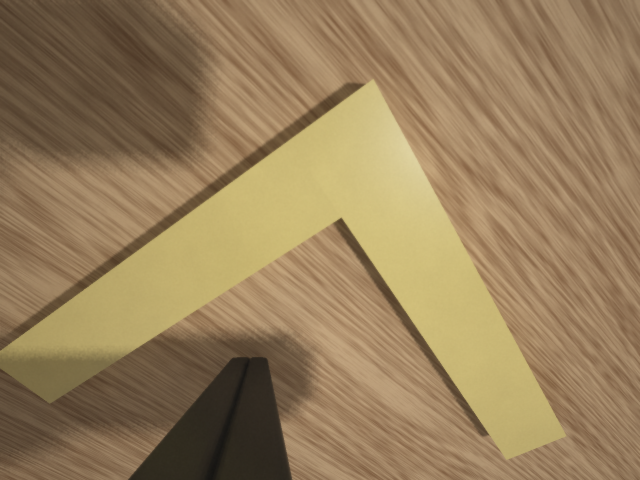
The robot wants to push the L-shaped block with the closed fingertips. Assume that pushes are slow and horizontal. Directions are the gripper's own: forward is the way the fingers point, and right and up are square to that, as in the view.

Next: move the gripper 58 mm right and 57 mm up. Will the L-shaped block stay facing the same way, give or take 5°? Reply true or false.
true

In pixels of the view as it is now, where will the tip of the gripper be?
[444, 205]

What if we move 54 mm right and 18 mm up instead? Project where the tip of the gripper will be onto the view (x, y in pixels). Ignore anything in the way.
[413, 323]
